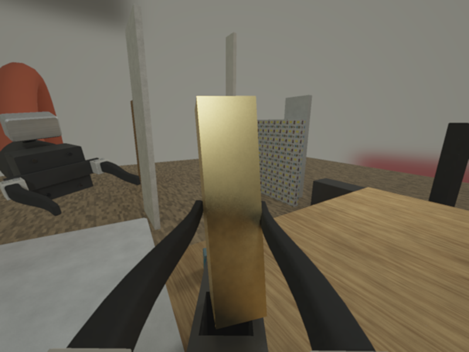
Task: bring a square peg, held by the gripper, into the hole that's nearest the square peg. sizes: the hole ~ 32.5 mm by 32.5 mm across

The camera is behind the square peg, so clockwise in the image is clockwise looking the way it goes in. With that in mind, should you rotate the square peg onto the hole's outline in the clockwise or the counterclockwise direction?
Rotate it in the clockwise direction.

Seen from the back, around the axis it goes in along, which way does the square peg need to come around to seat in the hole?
Clockwise

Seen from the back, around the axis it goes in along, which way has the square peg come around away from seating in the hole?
Counterclockwise

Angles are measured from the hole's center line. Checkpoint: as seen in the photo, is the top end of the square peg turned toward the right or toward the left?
left

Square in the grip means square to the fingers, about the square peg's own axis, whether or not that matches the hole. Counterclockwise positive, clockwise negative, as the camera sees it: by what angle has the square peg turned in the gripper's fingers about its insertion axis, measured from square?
13°

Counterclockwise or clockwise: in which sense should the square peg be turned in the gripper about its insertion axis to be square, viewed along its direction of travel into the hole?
Clockwise

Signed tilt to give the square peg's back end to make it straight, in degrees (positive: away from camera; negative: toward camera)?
-8°

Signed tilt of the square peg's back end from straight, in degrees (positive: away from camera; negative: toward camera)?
+8°

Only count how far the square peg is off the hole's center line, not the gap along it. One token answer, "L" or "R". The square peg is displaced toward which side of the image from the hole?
R
